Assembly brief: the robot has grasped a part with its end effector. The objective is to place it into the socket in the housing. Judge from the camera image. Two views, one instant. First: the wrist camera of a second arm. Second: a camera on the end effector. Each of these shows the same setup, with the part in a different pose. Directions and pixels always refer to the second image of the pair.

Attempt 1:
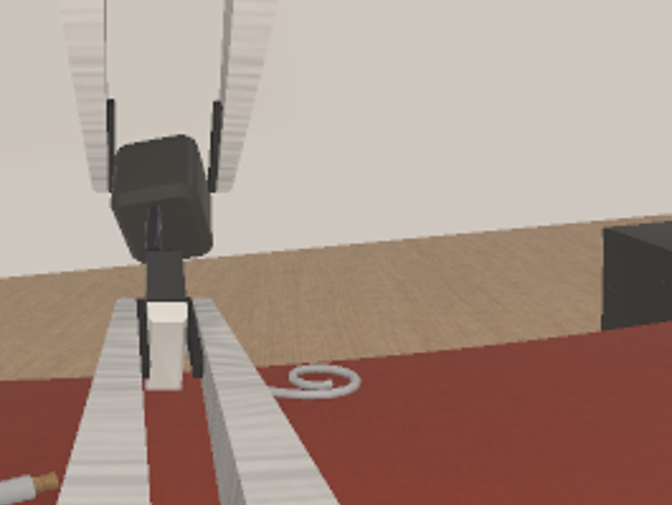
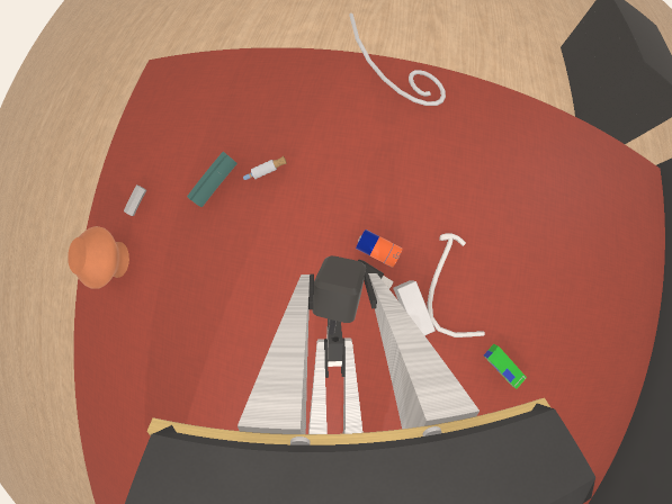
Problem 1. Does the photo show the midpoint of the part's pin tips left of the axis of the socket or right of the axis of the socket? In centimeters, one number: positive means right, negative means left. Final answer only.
-0.01

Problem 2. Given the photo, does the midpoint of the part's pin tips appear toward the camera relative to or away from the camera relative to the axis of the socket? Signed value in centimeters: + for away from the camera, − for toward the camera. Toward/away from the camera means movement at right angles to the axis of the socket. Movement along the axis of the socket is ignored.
0.00

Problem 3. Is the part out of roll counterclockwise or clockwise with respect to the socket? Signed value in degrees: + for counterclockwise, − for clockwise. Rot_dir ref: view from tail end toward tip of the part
-16.0

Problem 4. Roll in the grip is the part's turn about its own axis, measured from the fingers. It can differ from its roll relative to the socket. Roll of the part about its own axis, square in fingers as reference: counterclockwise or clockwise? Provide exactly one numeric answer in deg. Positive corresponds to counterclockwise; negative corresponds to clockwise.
-16.2

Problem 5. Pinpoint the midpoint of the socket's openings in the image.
(334, 329)

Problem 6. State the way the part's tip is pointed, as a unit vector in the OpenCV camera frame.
[-0.08, 0.82, 0.57]

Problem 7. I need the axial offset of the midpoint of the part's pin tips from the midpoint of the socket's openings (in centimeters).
0.63 cm

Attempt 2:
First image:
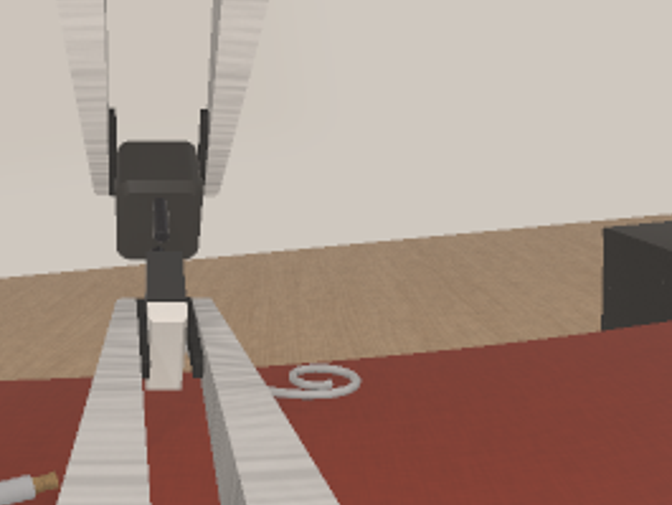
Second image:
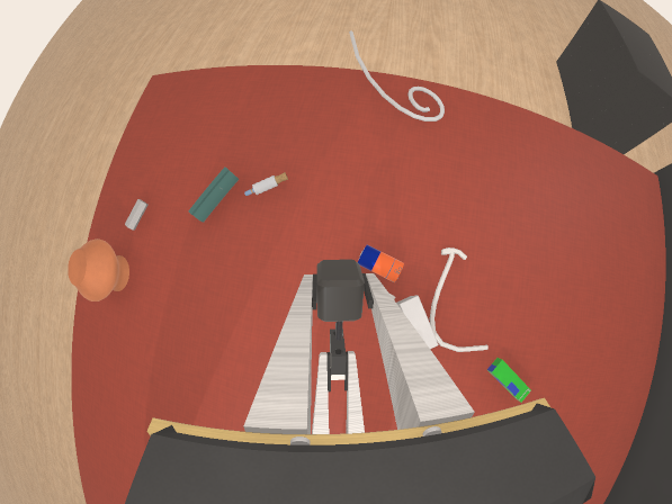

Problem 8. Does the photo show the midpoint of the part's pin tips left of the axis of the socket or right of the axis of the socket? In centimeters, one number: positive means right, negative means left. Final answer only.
0.00

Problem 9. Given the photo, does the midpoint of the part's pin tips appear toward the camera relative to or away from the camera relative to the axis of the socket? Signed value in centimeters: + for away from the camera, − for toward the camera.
0.00

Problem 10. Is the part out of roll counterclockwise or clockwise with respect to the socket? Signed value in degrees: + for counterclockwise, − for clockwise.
0.0

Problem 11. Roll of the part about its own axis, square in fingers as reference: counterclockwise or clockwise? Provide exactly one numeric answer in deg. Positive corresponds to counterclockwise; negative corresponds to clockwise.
0.0

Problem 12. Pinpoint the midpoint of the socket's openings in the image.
(337, 341)

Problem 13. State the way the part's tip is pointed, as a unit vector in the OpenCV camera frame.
[-0.01, 0.91, 0.41]

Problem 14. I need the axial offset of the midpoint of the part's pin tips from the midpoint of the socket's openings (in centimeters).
1.10 cm

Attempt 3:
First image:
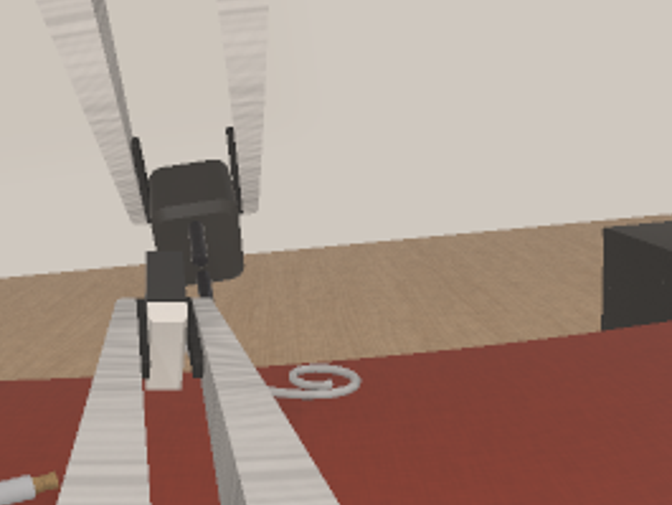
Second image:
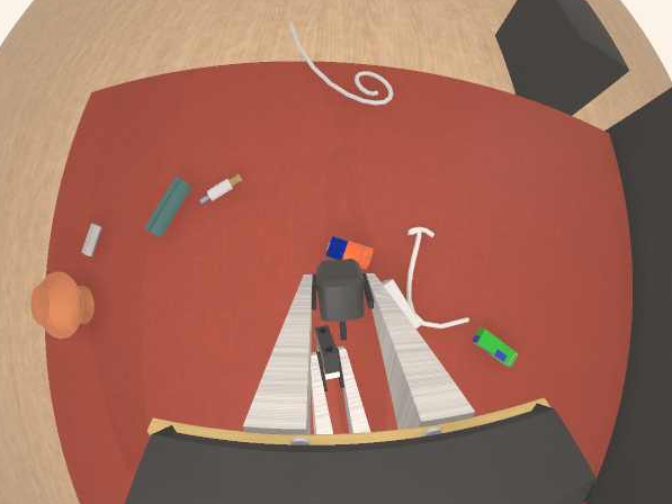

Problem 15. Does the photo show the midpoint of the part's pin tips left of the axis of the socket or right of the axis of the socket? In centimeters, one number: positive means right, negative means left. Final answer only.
1.14

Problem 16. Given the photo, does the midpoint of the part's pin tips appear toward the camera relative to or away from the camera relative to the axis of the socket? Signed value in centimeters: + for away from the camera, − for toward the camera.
0.45

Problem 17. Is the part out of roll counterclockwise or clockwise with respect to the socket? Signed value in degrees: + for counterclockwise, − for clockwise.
-10.8

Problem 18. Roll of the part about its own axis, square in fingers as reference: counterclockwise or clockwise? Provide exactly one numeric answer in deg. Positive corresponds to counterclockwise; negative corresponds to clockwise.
-0.1

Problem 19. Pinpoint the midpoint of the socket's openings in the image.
(325, 339)

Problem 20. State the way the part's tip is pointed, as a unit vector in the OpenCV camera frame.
[0.07, 0.92, 0.39]

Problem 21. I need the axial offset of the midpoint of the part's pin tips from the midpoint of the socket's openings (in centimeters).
0.34 cm

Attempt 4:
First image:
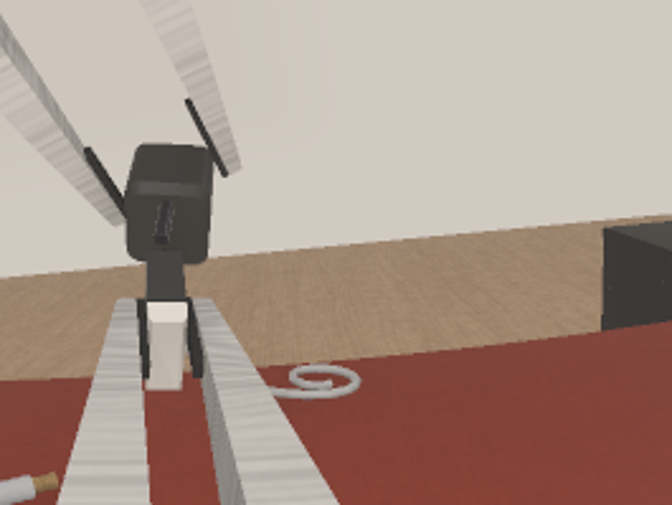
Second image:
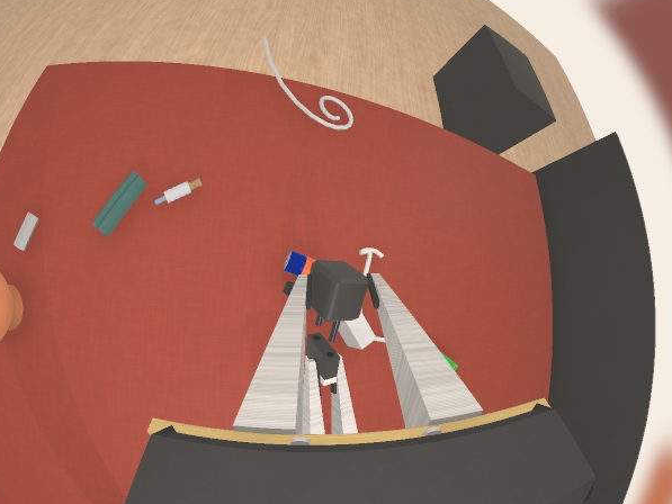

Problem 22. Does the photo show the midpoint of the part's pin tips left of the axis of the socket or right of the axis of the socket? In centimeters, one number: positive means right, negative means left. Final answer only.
-0.01

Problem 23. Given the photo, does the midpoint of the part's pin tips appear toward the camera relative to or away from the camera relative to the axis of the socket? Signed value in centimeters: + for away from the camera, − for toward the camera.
0.02

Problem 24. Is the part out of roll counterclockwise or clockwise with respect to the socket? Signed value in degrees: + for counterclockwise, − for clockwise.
-1.5

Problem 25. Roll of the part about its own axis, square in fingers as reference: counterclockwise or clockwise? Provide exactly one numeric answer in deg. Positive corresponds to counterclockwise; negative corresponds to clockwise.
25.7

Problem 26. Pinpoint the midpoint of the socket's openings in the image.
(323, 345)

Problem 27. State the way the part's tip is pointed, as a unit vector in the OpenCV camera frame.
[-0.22, 0.94, 0.26]

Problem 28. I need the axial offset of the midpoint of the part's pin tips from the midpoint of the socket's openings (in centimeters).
1.02 cm

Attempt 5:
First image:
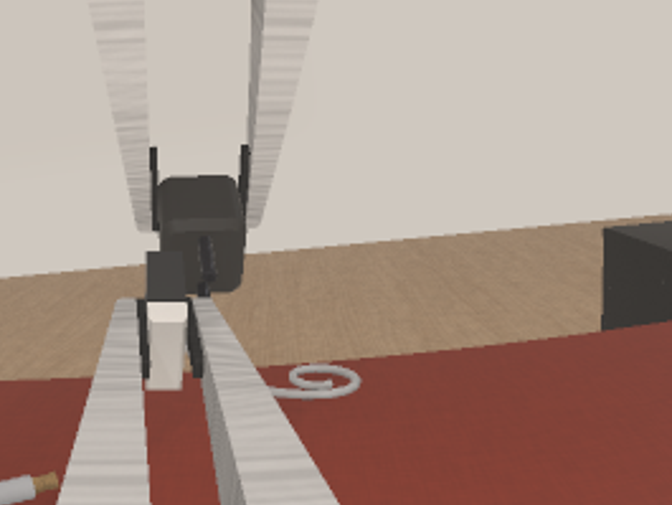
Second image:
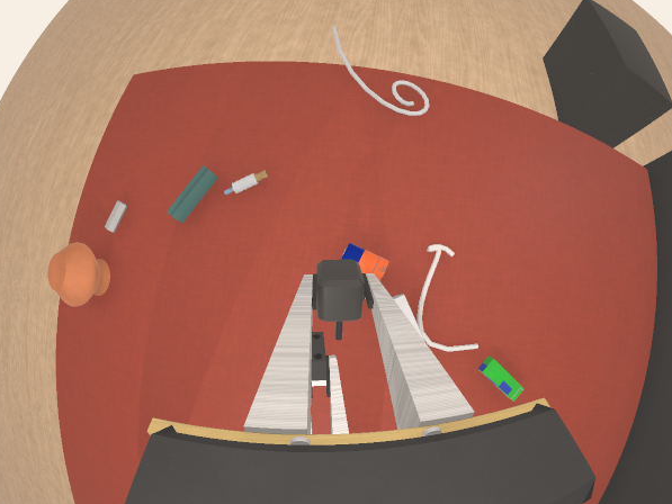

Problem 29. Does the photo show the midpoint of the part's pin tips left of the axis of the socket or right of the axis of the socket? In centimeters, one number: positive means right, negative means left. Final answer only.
1.31

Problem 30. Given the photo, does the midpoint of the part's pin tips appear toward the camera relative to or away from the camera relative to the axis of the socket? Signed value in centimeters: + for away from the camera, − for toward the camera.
1.07

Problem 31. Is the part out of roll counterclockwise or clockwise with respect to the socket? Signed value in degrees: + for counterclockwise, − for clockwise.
-2.6

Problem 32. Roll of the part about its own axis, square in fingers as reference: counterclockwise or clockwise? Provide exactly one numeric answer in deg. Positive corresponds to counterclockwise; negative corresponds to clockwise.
0.0

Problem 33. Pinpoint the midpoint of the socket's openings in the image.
(317, 345)

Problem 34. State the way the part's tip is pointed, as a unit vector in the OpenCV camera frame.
[-0.01, 0.91, 0.41]

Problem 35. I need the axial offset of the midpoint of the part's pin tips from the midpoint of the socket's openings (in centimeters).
0.50 cm

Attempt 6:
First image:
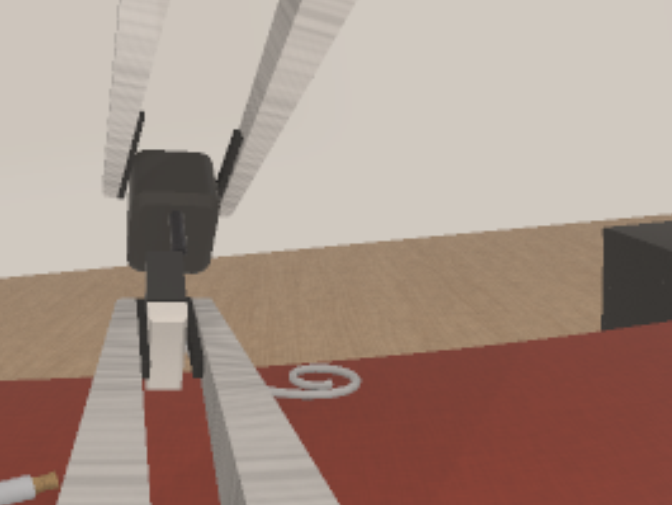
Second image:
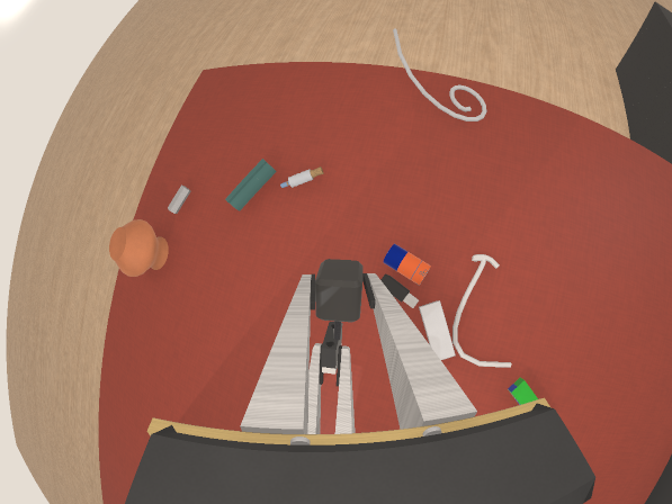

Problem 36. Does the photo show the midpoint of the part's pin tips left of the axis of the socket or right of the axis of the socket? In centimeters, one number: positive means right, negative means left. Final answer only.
0.39

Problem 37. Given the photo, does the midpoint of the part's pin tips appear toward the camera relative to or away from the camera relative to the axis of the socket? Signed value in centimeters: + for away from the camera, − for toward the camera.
-0.04

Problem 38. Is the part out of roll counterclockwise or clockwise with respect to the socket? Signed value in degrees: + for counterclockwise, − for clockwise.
3.3

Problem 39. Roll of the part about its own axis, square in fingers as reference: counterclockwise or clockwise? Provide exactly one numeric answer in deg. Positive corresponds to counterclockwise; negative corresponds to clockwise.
-8.7

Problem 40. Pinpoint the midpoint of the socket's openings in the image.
(332, 334)

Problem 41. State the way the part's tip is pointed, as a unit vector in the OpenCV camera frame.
[-0.01, 0.91, 0.41]

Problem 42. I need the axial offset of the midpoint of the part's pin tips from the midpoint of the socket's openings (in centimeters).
0.50 cm
